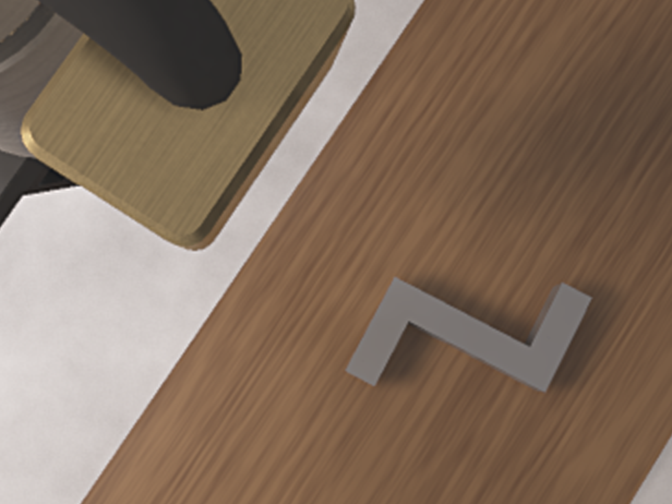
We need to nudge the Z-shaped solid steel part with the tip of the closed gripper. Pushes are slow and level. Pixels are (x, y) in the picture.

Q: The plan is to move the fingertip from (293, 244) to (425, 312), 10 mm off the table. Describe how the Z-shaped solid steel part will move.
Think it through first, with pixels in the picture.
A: In the picture, it goes mostly right.
The center of mass is at (466, 334).
The push's line passes through the center of mass.
Pushing right, through the center of mass, slides it with almost no turn.
Answer: It slides along with almost no turn.
